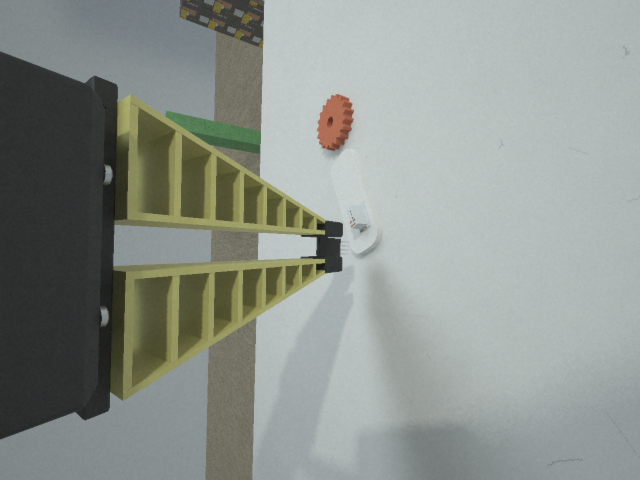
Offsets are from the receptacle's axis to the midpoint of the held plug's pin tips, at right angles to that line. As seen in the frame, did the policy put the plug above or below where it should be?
Below

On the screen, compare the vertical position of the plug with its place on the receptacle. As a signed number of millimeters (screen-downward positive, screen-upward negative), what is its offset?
+20.9 mm

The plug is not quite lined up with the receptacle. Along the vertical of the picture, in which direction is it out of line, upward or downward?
Downward

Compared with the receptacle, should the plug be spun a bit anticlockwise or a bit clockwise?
anticlockwise

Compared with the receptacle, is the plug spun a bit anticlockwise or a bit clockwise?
clockwise

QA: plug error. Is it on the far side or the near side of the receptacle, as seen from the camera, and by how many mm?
Near side, 7.0 mm

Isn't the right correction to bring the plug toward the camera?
No
